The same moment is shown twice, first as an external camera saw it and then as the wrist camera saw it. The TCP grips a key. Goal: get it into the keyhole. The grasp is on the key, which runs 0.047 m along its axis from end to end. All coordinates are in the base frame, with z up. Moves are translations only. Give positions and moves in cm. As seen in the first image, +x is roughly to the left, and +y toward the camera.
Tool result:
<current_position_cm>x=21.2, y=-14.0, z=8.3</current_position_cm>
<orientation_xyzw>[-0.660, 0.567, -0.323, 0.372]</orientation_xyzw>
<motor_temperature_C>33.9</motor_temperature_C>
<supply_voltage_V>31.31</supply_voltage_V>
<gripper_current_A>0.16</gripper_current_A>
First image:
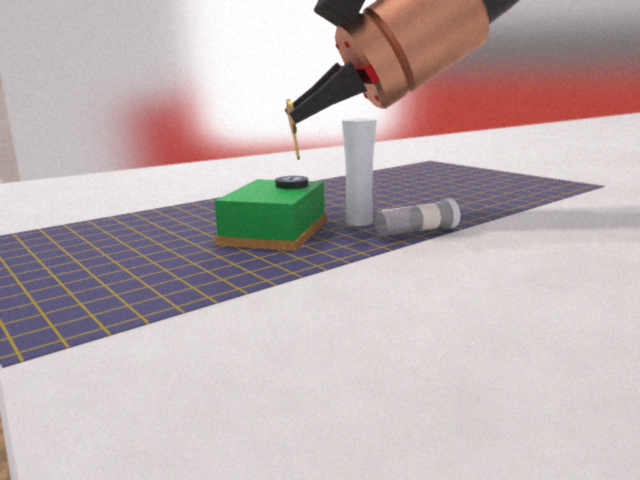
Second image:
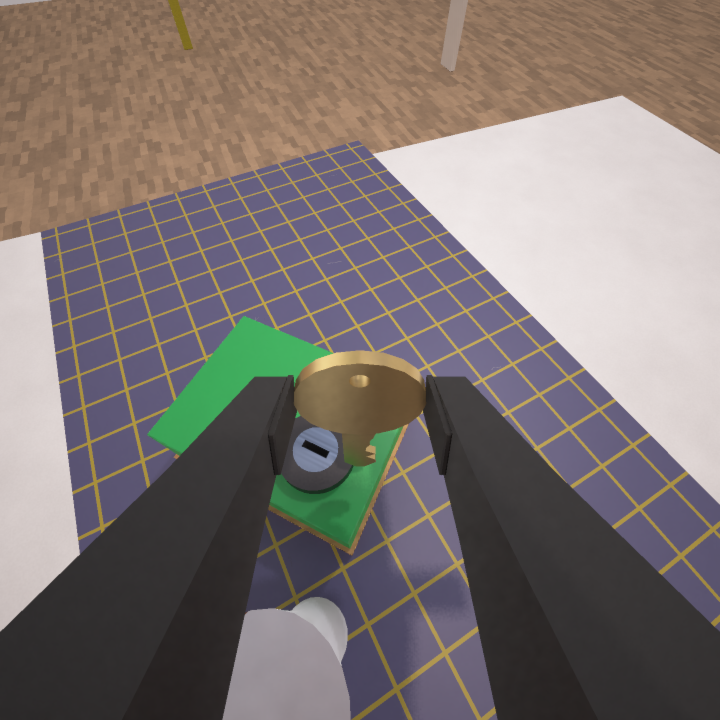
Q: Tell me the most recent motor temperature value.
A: 33.9 C
